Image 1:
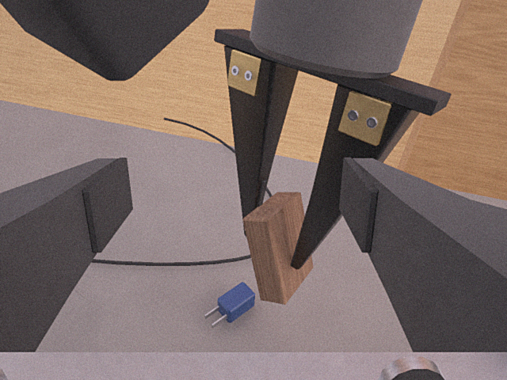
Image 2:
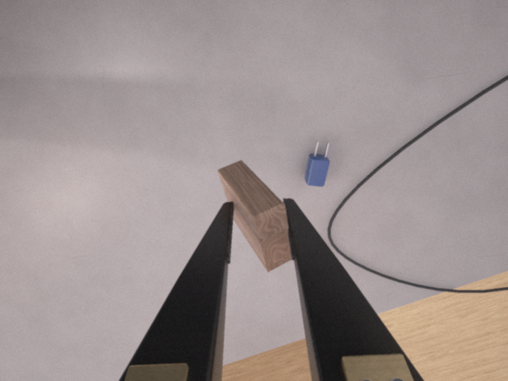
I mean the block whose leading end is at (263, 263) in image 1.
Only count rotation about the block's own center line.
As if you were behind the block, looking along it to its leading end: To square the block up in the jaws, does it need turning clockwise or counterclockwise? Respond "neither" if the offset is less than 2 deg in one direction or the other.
counterclockwise
